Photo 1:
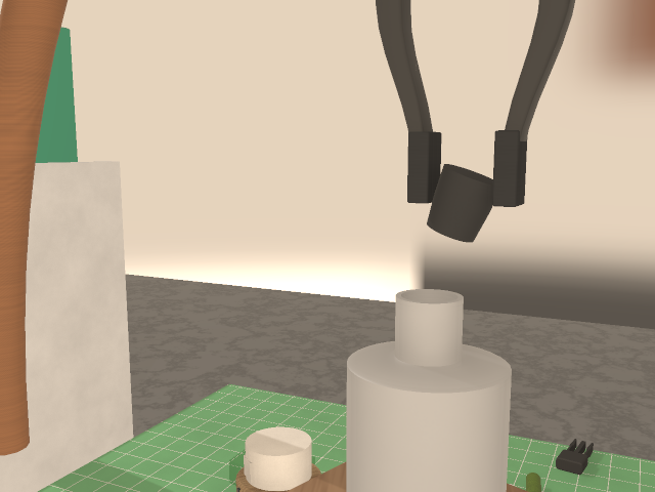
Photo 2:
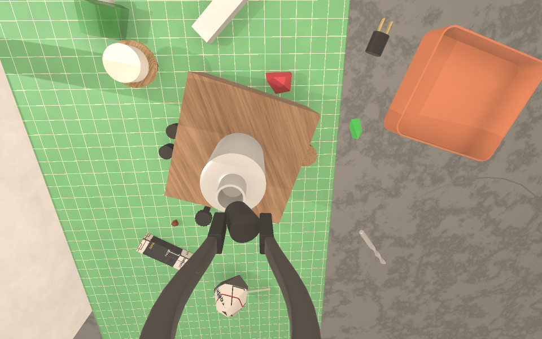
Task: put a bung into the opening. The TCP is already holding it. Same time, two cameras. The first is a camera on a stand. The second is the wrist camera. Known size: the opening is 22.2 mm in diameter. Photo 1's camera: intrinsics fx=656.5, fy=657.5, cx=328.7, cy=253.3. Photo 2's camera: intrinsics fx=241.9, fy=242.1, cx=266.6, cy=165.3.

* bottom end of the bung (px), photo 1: (450, 232)
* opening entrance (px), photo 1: (429, 296)
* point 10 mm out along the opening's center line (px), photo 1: (429, 271)
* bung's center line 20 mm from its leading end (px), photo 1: (469, 183)
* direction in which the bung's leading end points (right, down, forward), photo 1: [-0.31, 0.90, 0.30]
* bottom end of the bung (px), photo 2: (236, 212)
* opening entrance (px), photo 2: (230, 198)
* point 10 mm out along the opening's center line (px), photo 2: (229, 203)
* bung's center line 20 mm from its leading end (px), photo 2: (244, 225)
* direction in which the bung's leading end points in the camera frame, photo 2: [-0.39, -0.32, 0.86]
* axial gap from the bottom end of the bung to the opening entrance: 26 mm
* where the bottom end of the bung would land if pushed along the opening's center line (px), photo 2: (238, 196)
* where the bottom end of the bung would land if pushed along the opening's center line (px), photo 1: (448, 297)
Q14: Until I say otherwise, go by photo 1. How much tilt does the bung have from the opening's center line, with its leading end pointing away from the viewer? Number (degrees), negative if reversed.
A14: 6
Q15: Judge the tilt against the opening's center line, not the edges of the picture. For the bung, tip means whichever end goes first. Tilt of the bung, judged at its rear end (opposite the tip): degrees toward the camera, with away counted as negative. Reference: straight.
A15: 6°
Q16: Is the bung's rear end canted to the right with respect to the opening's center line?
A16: yes
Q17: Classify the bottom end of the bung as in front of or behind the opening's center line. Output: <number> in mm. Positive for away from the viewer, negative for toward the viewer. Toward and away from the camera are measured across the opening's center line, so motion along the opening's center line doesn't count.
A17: -1
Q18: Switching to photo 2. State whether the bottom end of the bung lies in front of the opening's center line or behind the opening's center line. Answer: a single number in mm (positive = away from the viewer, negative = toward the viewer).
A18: -3
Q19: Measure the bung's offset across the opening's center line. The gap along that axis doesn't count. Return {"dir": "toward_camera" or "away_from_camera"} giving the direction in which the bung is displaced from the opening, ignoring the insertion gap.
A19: {"dir": "toward_camera"}
